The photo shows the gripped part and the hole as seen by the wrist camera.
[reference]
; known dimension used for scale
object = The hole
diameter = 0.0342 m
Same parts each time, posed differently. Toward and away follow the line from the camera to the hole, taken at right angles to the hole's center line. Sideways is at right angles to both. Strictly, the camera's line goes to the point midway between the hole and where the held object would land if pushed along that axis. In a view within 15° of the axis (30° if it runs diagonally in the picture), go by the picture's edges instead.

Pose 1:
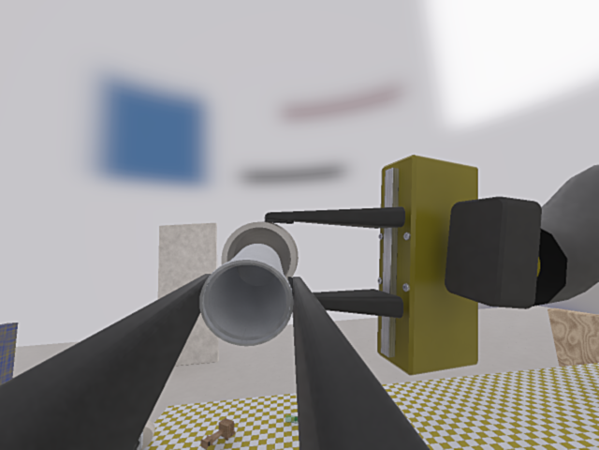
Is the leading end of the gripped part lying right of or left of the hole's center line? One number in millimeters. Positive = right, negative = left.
-0.1
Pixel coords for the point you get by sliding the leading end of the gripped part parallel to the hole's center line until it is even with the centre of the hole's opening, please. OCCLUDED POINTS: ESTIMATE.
(258, 265)

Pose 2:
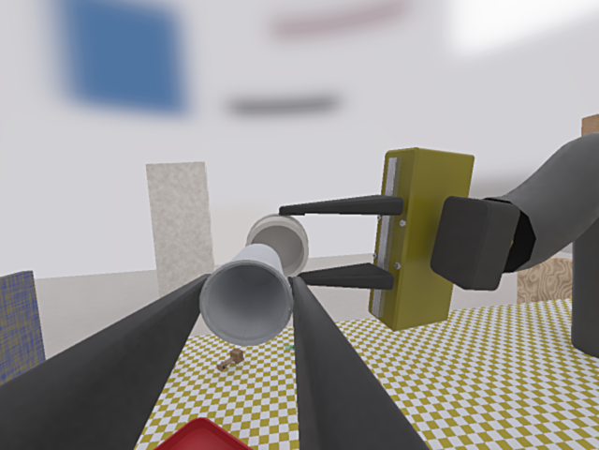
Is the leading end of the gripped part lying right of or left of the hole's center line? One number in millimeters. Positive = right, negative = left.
-9.4
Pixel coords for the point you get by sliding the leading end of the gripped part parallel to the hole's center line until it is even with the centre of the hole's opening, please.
(261, 251)

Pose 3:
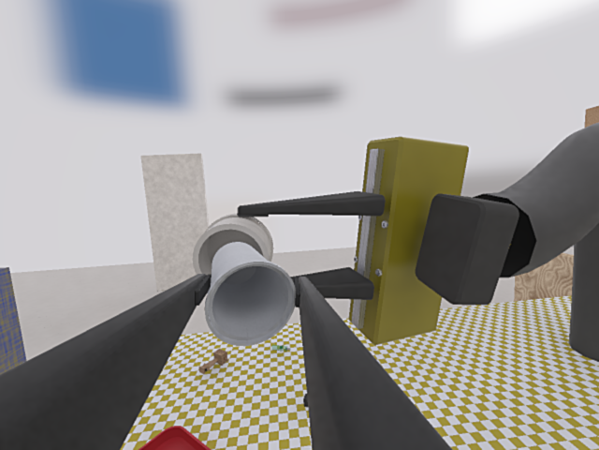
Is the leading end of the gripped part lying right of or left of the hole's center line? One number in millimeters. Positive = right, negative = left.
3.0
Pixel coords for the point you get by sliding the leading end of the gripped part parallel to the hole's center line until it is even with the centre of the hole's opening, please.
(237, 261)

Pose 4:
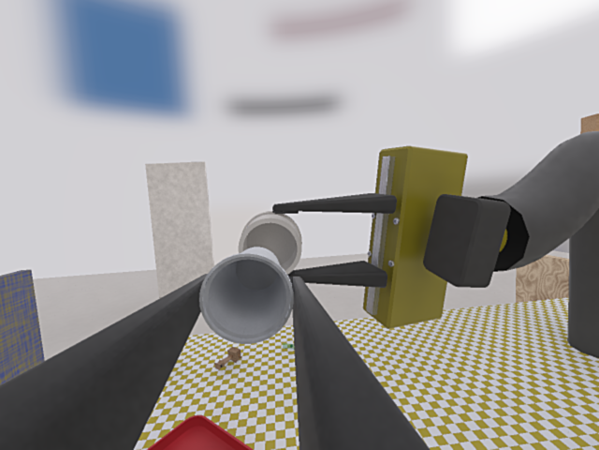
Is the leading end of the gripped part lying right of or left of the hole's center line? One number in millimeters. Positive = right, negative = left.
-4.7
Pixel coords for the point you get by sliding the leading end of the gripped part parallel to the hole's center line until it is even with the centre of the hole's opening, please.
(261, 253)

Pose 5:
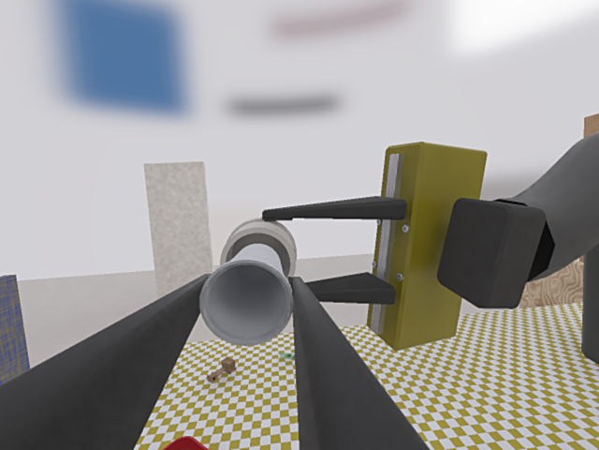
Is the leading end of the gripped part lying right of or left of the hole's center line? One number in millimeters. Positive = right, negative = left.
0.0
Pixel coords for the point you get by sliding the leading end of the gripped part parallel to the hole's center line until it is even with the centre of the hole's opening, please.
(258, 264)
